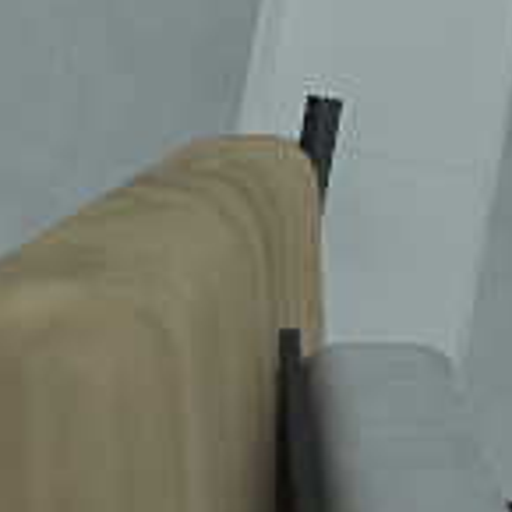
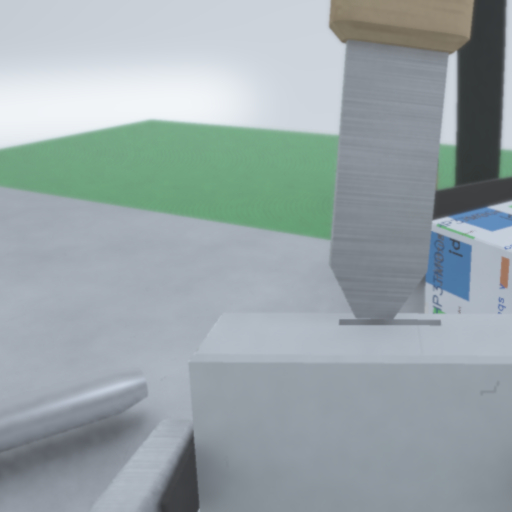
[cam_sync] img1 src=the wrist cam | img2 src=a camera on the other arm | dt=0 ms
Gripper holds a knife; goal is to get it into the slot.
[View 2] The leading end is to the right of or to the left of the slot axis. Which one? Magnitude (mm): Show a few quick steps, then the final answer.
Leading end at x=373, y=318, slot at x=390, y=322
Gap along the axis ≈ 0.5 mm
Pushed straight in, it lands at x=373, y=321
Its miss has a component of 16.2 px left
Scale that way ≈ 6.36 px/mm
Offset = 16.2 / 6.36 = 2.5 mm
So: left, 2.5 mm
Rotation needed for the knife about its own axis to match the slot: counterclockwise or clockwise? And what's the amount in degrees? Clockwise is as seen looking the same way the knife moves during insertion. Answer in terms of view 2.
clockwise, 13 deg
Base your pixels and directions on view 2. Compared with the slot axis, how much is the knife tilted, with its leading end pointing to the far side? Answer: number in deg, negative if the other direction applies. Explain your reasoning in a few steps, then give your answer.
If it were straight, the knife would be seen about 71° from end-on
It's seen about 78° from end-on
Its tail end leans 78 - 71 = 7° to the far side, so its leading end points to the near side
So: -7
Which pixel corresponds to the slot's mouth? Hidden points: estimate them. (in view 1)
x=307, y=199
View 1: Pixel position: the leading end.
x=297, y=231
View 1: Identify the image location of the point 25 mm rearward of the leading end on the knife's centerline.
x=270, y=271
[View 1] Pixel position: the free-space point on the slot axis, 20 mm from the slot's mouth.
x=317, y=256
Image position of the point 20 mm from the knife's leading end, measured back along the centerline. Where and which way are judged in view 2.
x=385, y=190
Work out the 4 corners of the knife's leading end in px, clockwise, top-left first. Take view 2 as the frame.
x=354, y=317, x=391, y=318, x=392, y=319, x=356, y=318
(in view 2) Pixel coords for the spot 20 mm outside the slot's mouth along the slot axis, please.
x=391, y=195
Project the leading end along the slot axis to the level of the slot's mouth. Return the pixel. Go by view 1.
x=297, y=230
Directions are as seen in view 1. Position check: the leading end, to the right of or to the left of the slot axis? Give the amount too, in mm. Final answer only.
left, 0.8 mm
